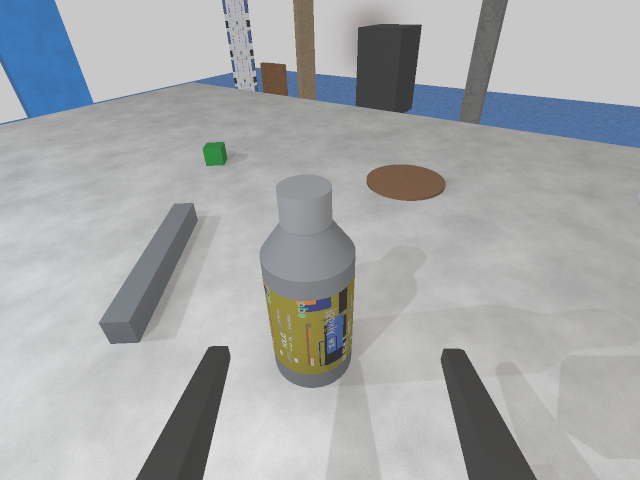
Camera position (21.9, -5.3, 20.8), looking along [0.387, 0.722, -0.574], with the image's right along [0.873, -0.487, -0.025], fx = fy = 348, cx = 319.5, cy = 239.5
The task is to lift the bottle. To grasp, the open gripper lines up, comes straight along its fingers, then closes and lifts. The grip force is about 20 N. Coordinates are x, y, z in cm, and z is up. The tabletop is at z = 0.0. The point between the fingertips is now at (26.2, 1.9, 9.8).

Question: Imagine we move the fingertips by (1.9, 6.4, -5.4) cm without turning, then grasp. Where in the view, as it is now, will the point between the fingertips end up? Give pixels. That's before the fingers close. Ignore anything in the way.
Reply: (307, 319)

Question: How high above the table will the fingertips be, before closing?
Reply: 4.5 cm

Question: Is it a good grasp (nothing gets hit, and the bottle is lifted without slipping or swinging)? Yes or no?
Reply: Yes

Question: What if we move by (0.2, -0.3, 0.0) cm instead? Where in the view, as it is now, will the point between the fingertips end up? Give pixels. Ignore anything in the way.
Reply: (341, 355)

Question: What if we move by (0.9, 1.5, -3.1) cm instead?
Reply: (334, 362)

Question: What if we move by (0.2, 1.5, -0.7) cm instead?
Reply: (318, 334)

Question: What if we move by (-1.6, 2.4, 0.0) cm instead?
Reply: (269, 326)
